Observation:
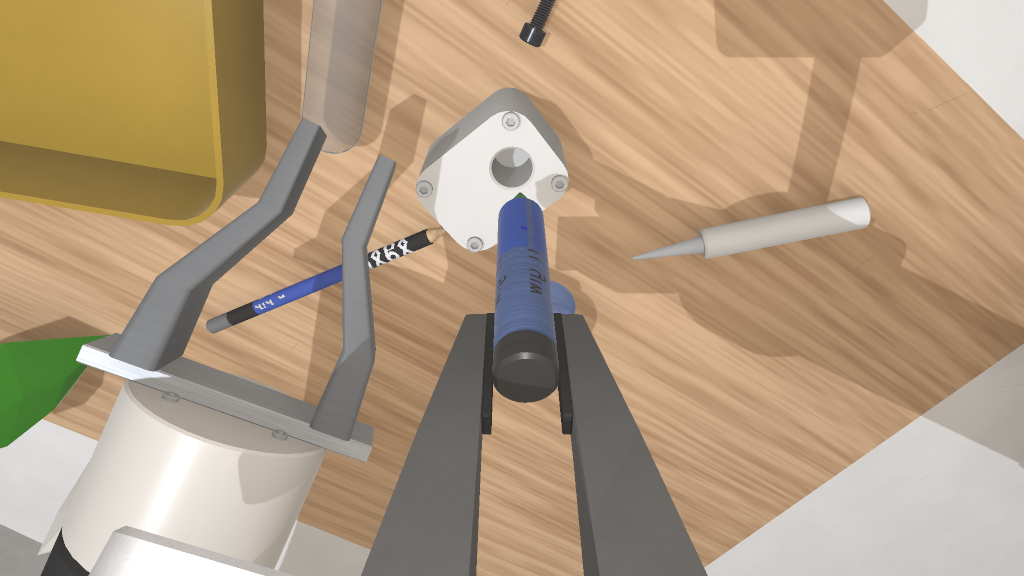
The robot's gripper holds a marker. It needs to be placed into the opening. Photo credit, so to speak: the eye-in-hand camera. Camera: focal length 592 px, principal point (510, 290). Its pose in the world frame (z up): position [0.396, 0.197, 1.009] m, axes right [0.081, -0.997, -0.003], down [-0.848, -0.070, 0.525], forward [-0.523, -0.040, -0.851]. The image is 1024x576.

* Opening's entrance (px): (512, 169)
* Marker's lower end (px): (520, 194)
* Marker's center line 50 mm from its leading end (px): (522, 266)
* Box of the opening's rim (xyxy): [491, 149, 532, 188]
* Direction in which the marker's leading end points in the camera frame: [0.00, -0.56, 0.83]
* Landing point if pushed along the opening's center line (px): (519, 176)
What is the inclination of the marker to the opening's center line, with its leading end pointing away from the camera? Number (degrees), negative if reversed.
-2.2
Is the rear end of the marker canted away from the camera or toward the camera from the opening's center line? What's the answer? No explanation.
Away
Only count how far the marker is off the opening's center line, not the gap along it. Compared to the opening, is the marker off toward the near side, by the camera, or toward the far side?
Toward the far side, 3 mm.
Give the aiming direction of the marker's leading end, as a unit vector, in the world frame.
[0.04, 0.01, -1.00]
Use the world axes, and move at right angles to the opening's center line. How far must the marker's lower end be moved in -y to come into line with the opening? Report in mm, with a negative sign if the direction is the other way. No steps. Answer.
-3
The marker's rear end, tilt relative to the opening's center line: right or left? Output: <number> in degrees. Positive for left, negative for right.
-0.1
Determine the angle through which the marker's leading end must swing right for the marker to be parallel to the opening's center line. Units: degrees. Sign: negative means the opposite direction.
0.1
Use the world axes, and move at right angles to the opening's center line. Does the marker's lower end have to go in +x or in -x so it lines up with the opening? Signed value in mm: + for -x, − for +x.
-3
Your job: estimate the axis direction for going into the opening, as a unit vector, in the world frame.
[0.00, 0.00, -1.00]
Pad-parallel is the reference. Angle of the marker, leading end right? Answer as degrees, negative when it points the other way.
0.0
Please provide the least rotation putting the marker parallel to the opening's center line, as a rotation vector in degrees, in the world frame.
[0, 2, 0]
